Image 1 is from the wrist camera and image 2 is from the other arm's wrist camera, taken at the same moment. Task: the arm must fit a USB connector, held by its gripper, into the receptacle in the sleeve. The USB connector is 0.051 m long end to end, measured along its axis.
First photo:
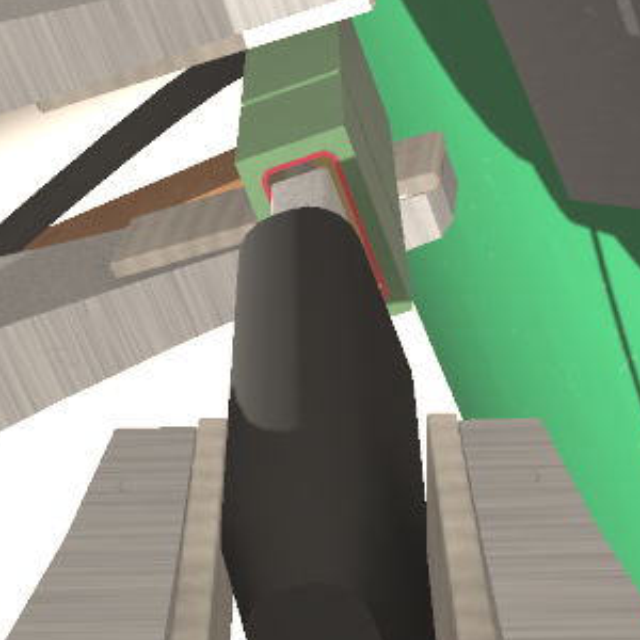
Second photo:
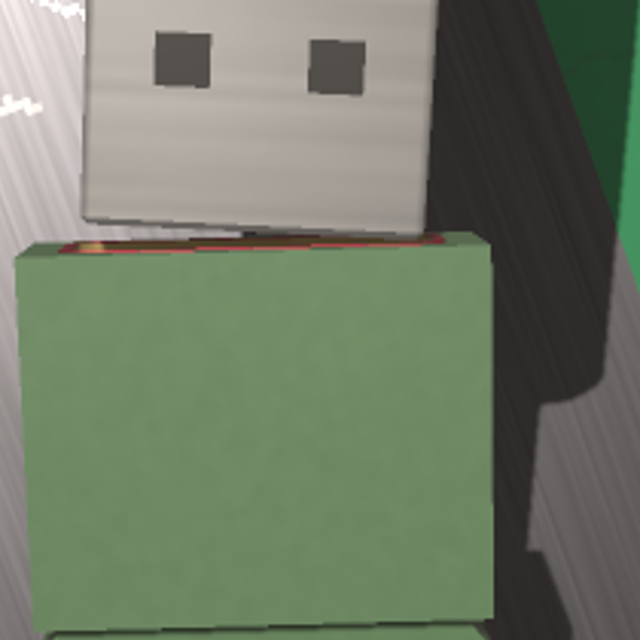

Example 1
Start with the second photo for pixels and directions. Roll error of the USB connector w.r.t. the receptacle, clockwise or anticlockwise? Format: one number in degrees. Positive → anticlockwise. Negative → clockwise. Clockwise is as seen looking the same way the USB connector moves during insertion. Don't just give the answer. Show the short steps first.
Across its leading end, its midline runs from [83, 219] to [420, 235]
Matched to the receptacle, that would run from [83, 219] to [420, 235]
So it's rolled about 0°
Answer: 0
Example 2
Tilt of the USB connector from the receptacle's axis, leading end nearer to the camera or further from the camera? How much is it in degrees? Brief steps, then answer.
If it were straight, the USB connector would be seen about 87° from end-on
It's seen about 86° from end-on
Its tail end leans 87 - 86 = 1° nearer to the camera, so its leading end points further from the camera
Answer: Further, 1°
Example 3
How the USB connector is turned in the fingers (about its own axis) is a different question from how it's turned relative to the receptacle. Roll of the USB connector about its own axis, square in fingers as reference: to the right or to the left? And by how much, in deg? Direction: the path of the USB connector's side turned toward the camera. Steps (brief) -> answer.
Across its leading end, its midline runs from [83, 219] to [420, 235]
Square in the fingers, that would run from [95, 215] to [414, 239]
So it's rolled about 19° to the right
Answer: Right, 19°
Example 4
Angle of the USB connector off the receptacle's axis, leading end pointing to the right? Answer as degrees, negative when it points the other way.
-4
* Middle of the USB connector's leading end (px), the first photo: [325, 240]
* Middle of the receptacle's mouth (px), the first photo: [325, 237]
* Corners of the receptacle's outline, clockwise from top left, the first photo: [264, 175], [329, 153], [385, 298], [321, 319]
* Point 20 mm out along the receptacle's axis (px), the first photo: [328, 354]
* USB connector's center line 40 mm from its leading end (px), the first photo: [333, 563]
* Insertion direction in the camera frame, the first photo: [0.00, -0.41, 0.91]
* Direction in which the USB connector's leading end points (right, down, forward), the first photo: [0.00, -0.48, 0.88]
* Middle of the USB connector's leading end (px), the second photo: [252, 227]
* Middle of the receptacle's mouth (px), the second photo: [252, 243]
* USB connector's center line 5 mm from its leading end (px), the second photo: [258, 83]
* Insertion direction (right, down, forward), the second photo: [0.03, 0.97, 0.24]
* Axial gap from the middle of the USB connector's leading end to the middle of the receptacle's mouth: 0.6 mm
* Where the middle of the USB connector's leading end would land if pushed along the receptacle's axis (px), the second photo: [252, 243]
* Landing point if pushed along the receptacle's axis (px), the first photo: [325, 237]
